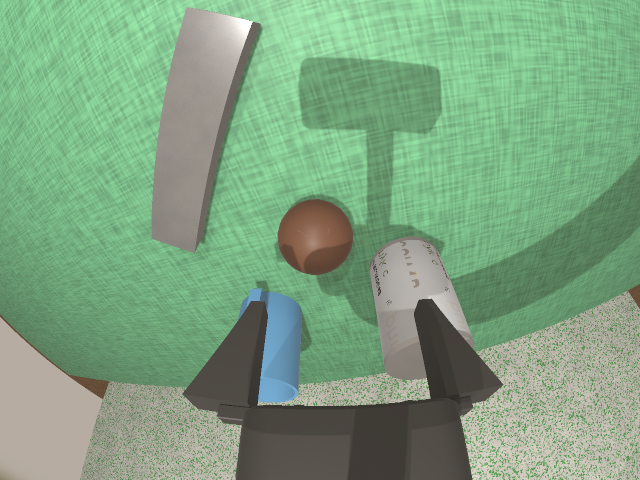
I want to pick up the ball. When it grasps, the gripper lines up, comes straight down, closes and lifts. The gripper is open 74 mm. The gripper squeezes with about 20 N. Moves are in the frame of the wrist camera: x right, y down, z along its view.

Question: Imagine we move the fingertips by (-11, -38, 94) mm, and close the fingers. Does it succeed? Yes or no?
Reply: Yes

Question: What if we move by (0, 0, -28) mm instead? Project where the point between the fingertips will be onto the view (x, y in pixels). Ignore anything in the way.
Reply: (348, 325)

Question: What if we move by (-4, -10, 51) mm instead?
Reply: (330, 275)
